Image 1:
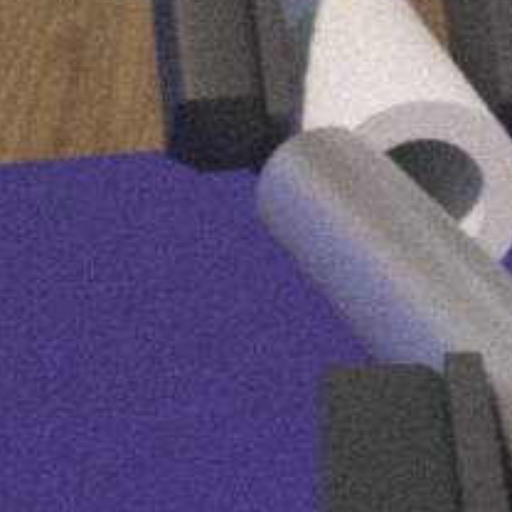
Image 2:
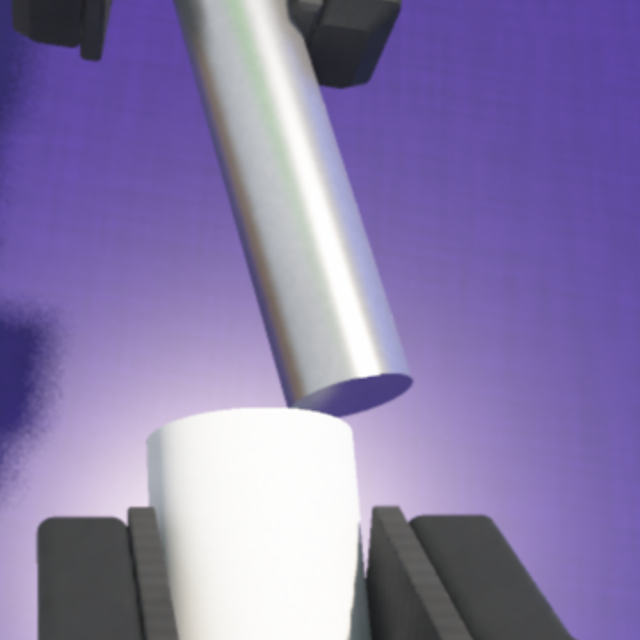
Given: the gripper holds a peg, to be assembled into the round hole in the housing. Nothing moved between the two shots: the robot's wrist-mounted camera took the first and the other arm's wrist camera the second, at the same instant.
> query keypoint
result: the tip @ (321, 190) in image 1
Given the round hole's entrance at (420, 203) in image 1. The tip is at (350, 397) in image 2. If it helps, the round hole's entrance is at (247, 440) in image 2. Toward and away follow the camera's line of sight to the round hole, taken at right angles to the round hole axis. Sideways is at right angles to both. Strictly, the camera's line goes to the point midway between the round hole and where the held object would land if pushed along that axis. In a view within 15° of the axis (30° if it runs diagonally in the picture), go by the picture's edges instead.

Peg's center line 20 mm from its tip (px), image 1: (435, 312)
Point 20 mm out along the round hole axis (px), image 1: (490, 324)
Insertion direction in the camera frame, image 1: [-0.17, -0.35, 0.92]
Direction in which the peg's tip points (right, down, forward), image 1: [-0.35, -0.35, 0.87]
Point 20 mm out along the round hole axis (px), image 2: (233, 222)
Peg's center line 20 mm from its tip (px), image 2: (286, 185)
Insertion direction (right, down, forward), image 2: [0.00, 0.93, -0.37]
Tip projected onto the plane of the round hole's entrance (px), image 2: (353, 429)
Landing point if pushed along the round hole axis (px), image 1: (315, 176)
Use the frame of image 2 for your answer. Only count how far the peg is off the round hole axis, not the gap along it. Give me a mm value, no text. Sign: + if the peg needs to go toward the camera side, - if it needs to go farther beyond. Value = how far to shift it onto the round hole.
-1
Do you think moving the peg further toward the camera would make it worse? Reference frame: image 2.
Yes
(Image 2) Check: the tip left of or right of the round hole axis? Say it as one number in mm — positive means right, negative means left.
9
